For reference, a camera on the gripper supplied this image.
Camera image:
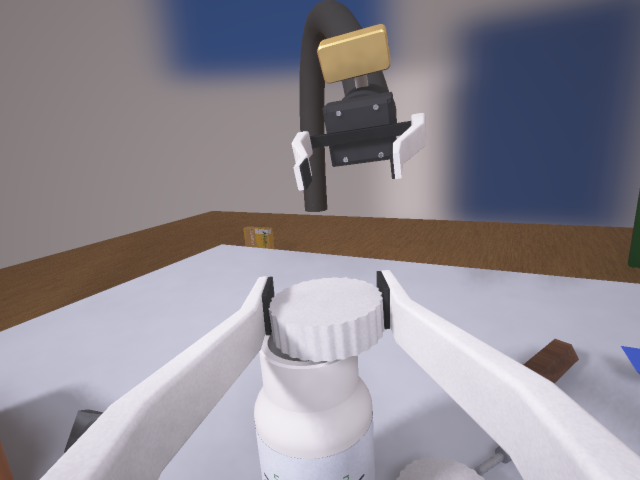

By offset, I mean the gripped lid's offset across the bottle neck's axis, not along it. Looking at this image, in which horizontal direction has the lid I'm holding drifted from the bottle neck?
To the right.
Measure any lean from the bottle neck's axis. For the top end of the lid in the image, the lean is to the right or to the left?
left
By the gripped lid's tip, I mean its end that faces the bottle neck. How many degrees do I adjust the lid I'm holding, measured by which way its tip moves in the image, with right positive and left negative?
-2°
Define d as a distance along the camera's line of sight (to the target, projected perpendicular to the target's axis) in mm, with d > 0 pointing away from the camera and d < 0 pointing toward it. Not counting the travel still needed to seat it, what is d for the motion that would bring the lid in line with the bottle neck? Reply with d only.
-1.7
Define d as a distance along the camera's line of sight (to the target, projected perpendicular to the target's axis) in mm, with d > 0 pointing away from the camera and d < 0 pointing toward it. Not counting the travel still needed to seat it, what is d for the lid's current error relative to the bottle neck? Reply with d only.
1.7
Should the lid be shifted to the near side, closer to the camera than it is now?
Yes
